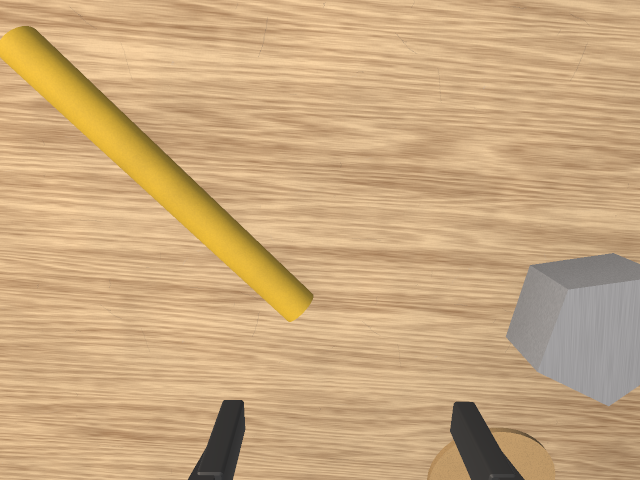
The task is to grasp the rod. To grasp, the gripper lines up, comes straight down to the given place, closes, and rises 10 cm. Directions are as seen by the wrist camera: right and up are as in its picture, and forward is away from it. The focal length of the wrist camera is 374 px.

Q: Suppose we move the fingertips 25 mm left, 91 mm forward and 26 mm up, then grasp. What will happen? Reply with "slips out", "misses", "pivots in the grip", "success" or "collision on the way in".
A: slips out

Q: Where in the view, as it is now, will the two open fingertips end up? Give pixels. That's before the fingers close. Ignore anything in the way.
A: [233, 293] and [350, 294]

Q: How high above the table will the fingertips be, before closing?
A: 15 mm

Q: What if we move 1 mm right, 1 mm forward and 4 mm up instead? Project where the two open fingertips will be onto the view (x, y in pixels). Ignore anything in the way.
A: [248, 400] and [453, 401]

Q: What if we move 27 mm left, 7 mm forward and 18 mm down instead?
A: [170, 457] and [365, 458]

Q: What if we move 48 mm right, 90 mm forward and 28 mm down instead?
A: [363, 389] and [480, 390]

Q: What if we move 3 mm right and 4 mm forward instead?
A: [256, 408] and [455, 410]

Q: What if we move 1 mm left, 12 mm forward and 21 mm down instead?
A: [248, 458] and [436, 459]

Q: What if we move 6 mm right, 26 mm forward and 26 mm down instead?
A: [273, 451] and [443, 452]

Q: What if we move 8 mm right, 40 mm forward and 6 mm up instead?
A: [283, 357] and [438, 358]

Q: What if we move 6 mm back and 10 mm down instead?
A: [241, 457] and [457, 459]
